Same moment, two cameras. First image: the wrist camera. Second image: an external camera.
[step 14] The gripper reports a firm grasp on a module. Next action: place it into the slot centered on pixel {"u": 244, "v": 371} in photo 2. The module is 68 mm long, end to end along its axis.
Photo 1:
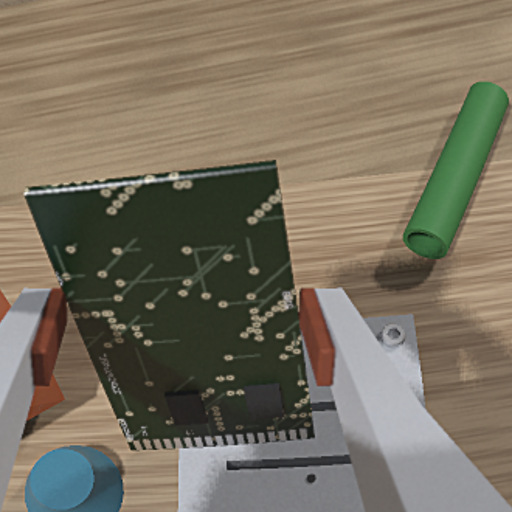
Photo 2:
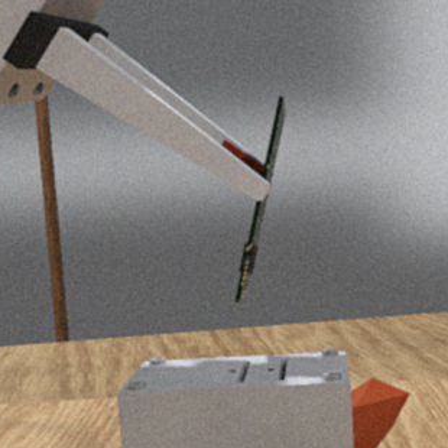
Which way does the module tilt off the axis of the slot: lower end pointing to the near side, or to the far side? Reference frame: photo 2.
near side

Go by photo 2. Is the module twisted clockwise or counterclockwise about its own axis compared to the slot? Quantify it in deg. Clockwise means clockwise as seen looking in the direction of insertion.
0°

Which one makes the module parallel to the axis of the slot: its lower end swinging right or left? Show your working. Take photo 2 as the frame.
Lower end at [240, 300]
50 mm back along its center line: [271, 157]
If it were straight, that would be at [231, 153]
The difference has a component of 40.0 px right
At about 2.94 px/mm, that's 40.0 / 2.94 = 13.6 mm
Its back end leans asin(13.6 / 50) = 16° that way, so its lower end points left
=> right

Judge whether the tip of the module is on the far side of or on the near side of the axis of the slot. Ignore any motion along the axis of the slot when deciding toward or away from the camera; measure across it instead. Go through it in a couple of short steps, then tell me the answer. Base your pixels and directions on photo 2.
Photo 2: lower end at [240, 300], slot at [244, 371]
Photo 1: lower end at [221, 443], slot at [310, 461]
Let g be the gap along the axis, d the offset away from photo 2's camera, and s the offset to the right in photo 2
s ≈ 0.2 mm
In photo 2 it looks 24.3 mm out along the axis: 0.98 g + 0.18 d = 24.3
In photo 1 it looks -17.4 mm across the axis (right is positive): -0.96 d - 0.27 s = -17.4
Solving: g = 21.5 mm, d = 18.1 mm
=> far side
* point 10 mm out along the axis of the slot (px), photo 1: [312, 449]
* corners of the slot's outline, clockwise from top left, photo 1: [226, 460], [393, 451], [394, 460], [226, 470]
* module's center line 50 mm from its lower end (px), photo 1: [171, 268]
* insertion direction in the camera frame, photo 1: [0.09, 0.67, 0.73]
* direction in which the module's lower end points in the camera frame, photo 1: [0.18, 0.84, 0.52]
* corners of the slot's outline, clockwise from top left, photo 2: [244, 361], [250, 361], [243, 382], [236, 382]
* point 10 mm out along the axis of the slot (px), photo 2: [242, 341]
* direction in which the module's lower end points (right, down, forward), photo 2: [-0.21, 0.97, 0.07]
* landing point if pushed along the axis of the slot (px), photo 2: [244, 361]
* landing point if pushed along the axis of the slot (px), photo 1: [227, 470]

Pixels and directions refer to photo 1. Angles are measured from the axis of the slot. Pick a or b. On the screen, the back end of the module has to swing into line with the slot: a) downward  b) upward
a

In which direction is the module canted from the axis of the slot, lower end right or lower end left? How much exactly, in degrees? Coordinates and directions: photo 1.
right, 5°

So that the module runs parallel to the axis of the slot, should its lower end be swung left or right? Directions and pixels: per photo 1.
left
